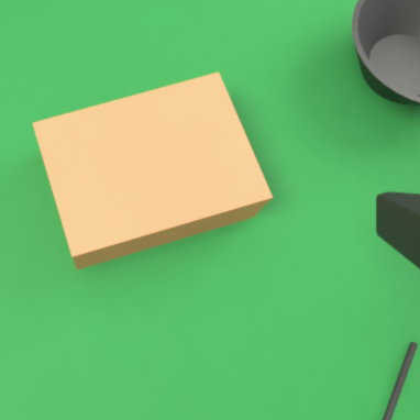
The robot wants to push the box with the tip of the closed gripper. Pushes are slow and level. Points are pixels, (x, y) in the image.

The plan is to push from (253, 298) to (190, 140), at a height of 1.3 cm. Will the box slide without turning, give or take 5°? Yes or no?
No
